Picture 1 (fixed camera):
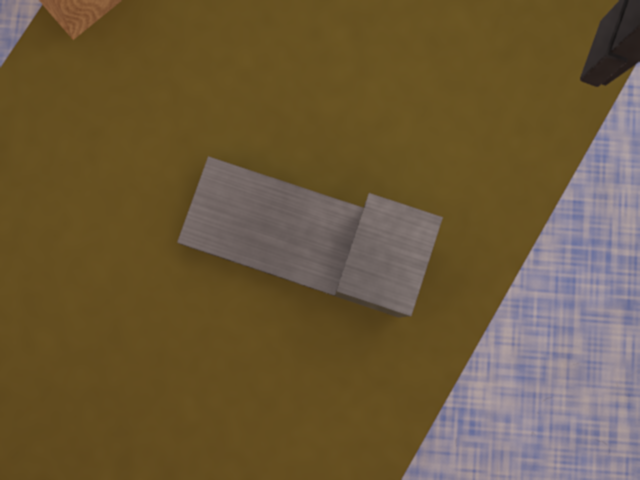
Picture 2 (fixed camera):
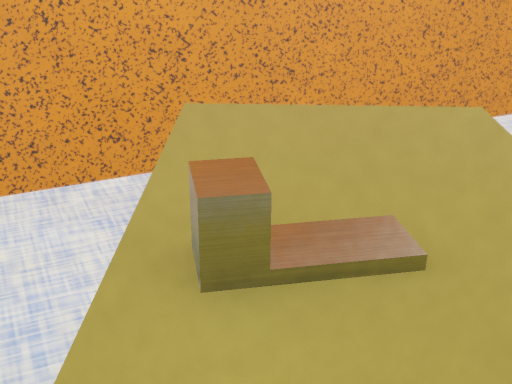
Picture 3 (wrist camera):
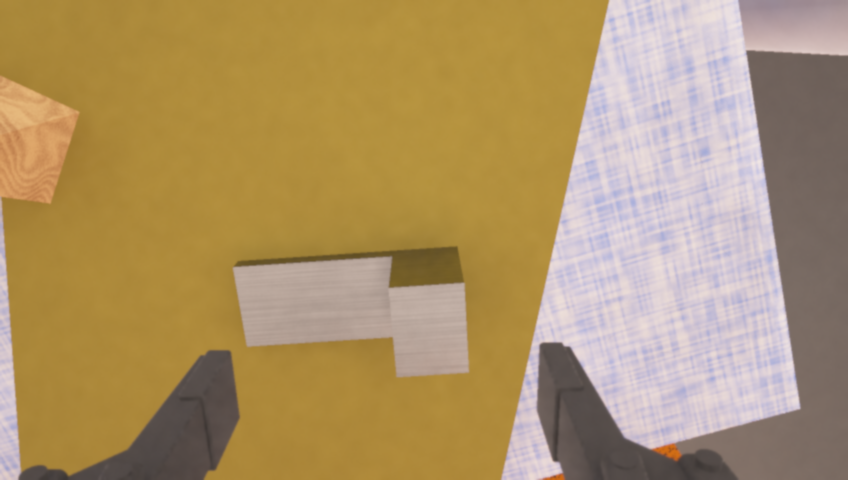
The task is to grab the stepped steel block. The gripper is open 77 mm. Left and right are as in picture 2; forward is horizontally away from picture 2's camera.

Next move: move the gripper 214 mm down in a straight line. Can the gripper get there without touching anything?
No
